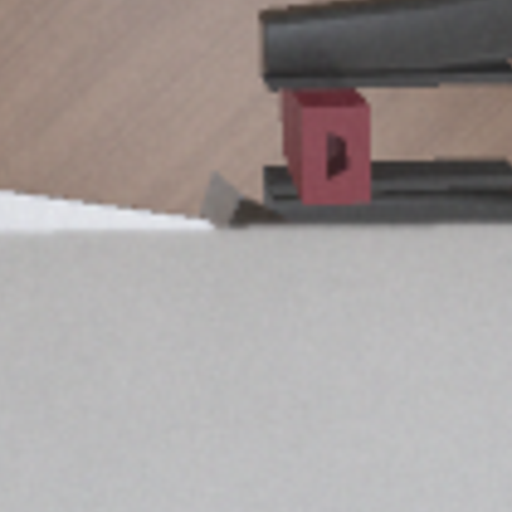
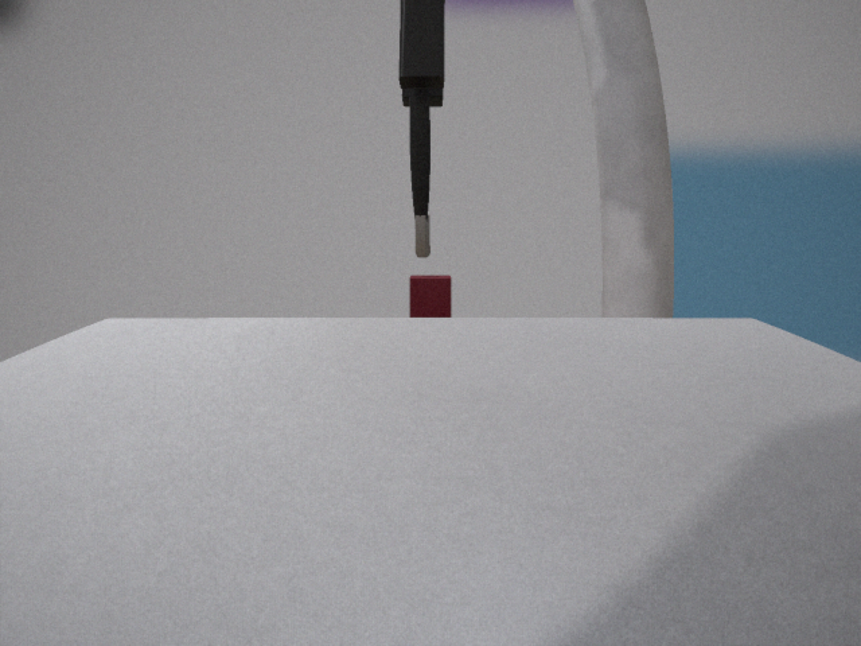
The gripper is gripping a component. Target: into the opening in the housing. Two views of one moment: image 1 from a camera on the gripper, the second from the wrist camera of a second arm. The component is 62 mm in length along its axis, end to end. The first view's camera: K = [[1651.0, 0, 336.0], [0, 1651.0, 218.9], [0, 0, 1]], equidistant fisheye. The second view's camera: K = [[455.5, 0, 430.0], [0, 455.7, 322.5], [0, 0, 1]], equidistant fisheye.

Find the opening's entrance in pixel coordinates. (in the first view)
(336, 155)

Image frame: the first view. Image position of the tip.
(212, 191)

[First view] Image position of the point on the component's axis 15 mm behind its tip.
(244, 220)

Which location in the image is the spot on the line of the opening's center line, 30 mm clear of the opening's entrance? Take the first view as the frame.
(368, 211)

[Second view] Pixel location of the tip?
(421, 257)

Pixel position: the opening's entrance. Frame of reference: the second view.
(430, 276)

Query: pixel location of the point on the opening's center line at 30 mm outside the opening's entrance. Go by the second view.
(430, 169)

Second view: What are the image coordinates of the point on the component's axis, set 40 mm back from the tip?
(419, 126)

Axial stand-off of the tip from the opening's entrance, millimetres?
4.4 mm

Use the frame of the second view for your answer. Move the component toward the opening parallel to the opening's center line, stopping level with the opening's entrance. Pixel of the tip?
(421, 271)

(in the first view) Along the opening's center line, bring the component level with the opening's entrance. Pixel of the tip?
(211, 183)

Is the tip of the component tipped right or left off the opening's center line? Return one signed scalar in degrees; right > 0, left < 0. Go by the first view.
-11

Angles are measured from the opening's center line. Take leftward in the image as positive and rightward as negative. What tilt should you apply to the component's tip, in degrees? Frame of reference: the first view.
-11°

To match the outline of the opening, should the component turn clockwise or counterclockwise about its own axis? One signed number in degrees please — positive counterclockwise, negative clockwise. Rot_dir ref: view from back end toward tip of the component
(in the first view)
21

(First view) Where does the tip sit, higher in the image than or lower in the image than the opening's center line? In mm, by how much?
lower, 3.0 mm

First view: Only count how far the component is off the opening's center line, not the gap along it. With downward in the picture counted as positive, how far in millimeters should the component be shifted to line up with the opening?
-3.0 mm

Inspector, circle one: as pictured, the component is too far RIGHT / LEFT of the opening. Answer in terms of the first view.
Left

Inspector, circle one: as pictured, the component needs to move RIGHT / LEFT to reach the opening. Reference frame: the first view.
Right
